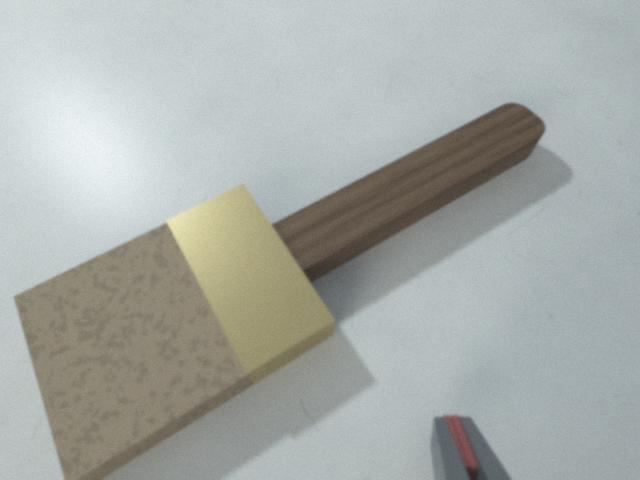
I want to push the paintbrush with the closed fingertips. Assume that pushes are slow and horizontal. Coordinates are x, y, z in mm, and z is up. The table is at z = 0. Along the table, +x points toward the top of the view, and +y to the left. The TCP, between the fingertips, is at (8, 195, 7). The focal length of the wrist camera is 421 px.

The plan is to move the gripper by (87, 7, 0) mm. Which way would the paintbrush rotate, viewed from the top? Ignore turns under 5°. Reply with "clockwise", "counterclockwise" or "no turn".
counterclockwise

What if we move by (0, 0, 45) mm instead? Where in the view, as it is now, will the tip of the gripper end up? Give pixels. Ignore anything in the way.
(523, 394)
